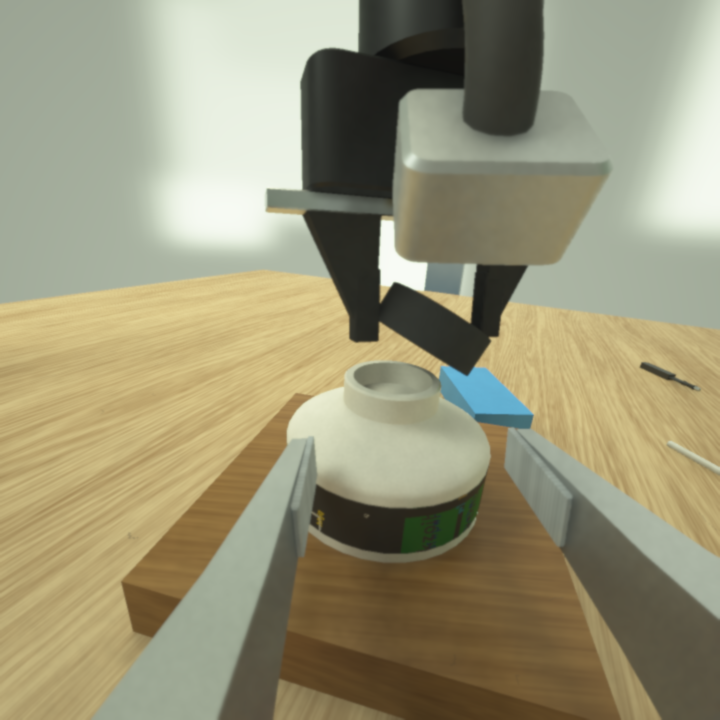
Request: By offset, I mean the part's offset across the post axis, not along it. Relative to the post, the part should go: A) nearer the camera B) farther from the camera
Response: A
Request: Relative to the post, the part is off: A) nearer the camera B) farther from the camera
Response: B
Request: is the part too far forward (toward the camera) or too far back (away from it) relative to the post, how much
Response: too far back, 5.9 mm
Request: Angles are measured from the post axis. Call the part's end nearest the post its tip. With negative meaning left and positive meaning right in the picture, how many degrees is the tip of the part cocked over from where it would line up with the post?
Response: -26°
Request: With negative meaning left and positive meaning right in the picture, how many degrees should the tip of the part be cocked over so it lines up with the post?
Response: 26°
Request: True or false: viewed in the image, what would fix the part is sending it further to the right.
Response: False
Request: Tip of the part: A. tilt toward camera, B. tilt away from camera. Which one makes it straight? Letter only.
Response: B
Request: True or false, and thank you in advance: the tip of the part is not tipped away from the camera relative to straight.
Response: True
